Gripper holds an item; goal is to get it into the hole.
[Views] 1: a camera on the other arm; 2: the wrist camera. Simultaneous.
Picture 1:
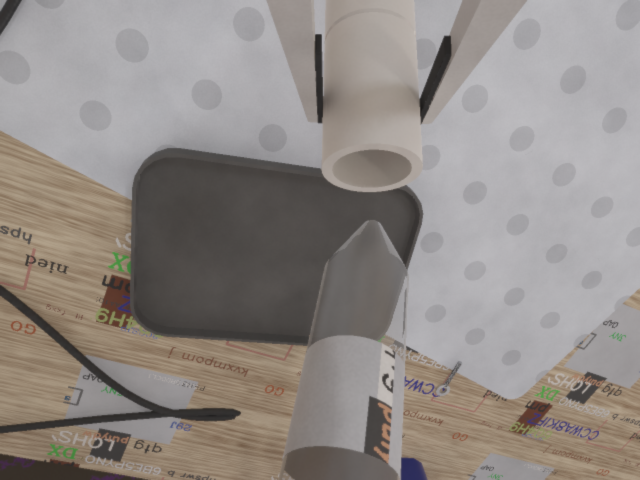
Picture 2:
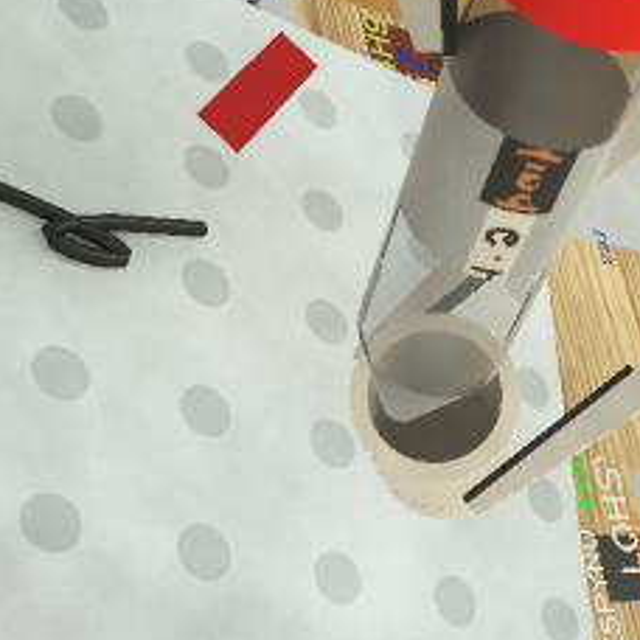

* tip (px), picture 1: (372, 227)
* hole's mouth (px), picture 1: (371, 170)
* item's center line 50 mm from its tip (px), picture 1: (354, 365)
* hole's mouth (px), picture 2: (434, 396)
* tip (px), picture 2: (400, 406)
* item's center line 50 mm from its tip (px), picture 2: (483, 212)
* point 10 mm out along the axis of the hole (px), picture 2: (432, 385)
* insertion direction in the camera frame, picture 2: [0.02, 0.17, 0.98]
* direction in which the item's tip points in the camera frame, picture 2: [-0.26, 0.53, 0.81]
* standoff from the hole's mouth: 16 mm
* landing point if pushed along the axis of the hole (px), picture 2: (405, 422)
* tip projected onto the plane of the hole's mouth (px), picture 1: (371, 180)

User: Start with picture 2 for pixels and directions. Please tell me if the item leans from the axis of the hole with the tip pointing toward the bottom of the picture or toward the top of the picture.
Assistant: down

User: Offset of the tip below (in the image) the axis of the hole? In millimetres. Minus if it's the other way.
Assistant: 5

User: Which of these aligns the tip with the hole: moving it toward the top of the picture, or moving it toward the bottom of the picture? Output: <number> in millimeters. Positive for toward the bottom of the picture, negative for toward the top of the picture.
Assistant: -5

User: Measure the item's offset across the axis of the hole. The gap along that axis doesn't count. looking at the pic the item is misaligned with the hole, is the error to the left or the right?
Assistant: to the left

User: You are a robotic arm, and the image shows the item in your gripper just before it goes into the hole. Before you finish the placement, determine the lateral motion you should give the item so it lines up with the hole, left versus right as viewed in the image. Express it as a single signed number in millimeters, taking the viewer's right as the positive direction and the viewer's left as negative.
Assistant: +5 mm

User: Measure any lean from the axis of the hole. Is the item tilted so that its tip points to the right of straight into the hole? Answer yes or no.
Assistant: no

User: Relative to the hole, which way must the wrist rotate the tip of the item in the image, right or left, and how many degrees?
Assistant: Right, 16 degrees

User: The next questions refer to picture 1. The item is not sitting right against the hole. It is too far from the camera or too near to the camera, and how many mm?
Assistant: Too far from the camera, by 7 mm.

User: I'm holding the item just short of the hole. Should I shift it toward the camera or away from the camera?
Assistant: I should shift it toward the camera.
